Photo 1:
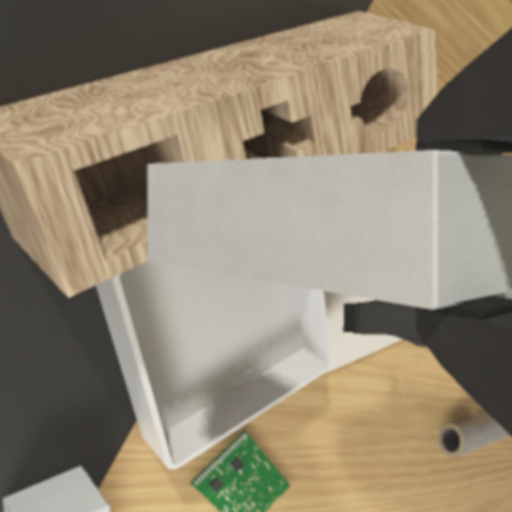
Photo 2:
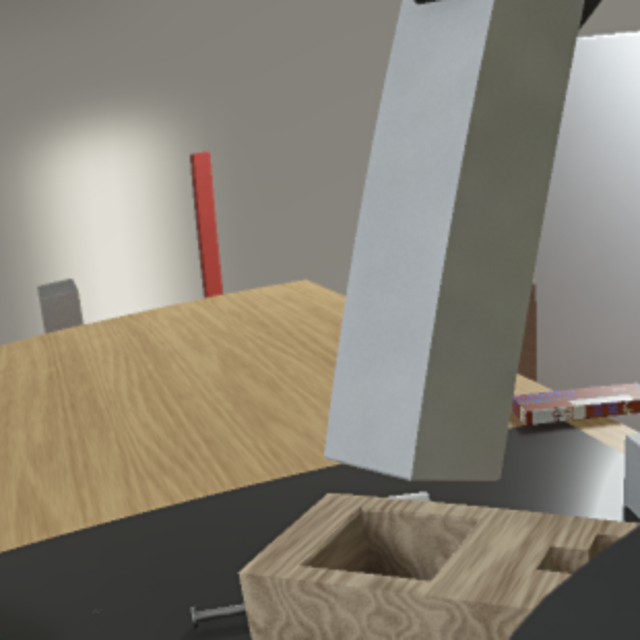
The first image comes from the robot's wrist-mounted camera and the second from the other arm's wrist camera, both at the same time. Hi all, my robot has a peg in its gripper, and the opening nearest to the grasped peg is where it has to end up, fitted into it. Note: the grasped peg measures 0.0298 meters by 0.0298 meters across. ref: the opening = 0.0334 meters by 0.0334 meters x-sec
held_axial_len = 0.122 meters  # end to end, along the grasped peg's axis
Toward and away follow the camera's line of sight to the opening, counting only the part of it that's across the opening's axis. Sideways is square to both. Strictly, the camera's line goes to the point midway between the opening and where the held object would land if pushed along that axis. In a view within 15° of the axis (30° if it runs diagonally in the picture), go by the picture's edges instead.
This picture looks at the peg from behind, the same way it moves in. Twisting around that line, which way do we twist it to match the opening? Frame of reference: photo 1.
Counterclockwise.
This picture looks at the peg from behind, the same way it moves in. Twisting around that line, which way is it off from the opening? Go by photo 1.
Clockwise.
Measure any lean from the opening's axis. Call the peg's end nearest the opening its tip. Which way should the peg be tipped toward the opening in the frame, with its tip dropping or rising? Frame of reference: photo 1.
rising
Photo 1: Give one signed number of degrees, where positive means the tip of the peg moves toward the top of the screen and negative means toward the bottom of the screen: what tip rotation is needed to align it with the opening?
14
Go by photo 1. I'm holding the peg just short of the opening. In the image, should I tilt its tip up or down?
Up
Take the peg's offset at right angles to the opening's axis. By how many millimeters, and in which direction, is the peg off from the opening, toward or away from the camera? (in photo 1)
4.7 mm away from the camera
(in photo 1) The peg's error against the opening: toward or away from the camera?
Away
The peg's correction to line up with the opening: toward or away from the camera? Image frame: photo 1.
Toward
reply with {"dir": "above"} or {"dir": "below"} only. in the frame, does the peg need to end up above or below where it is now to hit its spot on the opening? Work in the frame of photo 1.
{"dir": "below"}
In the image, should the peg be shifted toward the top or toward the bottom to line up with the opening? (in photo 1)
Toward the bottom
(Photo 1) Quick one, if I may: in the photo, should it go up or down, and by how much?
Down, 5.5 mm
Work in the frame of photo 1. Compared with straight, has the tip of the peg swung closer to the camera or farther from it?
farther
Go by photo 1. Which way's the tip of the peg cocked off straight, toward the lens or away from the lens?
Away
